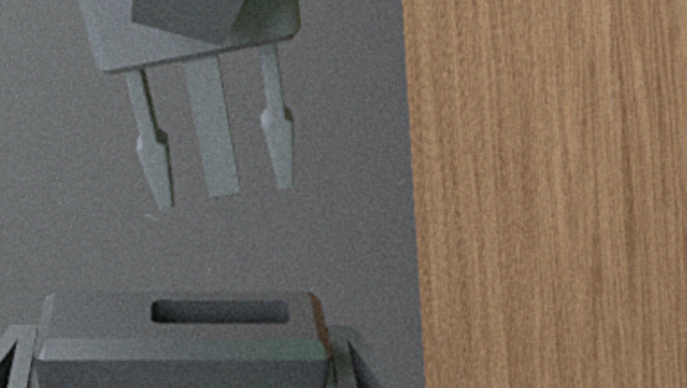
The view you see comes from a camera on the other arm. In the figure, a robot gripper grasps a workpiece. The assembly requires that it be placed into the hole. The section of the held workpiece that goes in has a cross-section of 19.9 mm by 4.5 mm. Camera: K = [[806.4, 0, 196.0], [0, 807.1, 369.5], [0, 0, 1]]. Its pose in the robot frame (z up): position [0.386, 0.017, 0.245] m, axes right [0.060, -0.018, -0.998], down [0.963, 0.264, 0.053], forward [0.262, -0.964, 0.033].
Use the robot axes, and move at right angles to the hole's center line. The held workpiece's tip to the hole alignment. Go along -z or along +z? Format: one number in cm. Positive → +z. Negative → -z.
-0.01
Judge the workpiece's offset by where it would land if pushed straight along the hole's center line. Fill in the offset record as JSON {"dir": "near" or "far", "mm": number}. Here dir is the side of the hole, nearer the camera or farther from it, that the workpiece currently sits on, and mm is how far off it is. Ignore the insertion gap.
{"dir": "near", "mm": 2.5}
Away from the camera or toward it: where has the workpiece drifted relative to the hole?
Toward it
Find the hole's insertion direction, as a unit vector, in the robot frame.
[0.89, -0.44, 0.07]
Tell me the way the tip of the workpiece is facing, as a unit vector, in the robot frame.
[0.89, -0.45, -0.13]
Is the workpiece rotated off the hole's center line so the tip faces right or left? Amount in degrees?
right, 11°
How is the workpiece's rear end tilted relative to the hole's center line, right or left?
left
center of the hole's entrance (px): [220, 311]
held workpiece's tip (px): [225, 190]
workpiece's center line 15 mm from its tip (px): [204, 80]
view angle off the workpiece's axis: 61°
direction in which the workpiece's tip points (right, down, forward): [0.19, 0.73, 0.66]
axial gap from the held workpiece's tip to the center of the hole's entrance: 2.22 cm
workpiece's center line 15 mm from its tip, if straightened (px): [229, 78]
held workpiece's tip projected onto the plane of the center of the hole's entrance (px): [220, 321]
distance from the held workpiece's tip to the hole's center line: 0.25 cm
